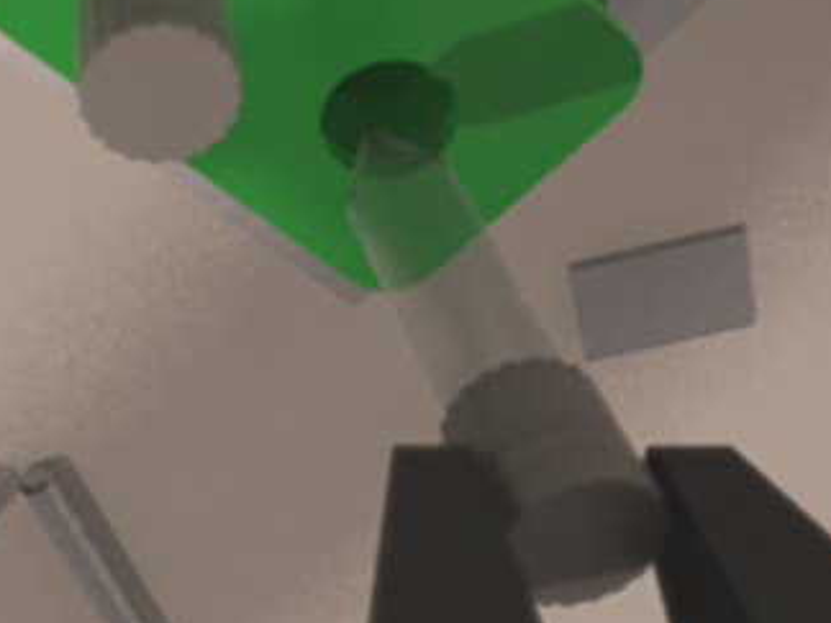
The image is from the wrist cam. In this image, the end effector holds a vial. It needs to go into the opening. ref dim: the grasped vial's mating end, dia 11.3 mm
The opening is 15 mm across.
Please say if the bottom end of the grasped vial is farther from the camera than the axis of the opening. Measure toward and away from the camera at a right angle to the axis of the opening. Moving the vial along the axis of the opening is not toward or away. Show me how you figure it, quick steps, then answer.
Tip at (373, 140), opening at (389, 119)
Gap along the axis ≈ 4.6 mm
Pushed straight in, it lands at (366, 117)
Its miss has a component of 8.7 px closer to the camera
Scale that way ≈ 7.77 px/mm
Offset = 8.7 / 7.77 = 1.1 mm
Final answer: no

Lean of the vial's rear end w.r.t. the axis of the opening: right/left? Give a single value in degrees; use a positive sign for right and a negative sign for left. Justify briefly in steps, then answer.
Tip at (373, 140)
50 mm back along its center line: (552, 483)
If it were straight, that would be at (471, 477)
The difference has a component of 76.7 px right
At about 12.59 px/mm, that's 76.7 / 12.59 = 6.1 mm
Its rear end leans asin(6.1 / 50) = 7° that way, so its tip points left
Final answer: 7

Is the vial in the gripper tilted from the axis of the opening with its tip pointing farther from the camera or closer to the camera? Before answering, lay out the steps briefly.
If it were straight, the vial would be seen about 34° from end-on
It's seen about 38° from end-on
Its rear end leans 38 - 34 = 4° farther from the camera, so its tip points closer to the camera
Final answer: closer
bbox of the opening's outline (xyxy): [319, 59, 458, 177]
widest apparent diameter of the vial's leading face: 27 px
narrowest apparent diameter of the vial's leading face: 21 px
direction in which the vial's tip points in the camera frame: [-0.14, -0.52, 0.85]
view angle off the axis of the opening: 34°
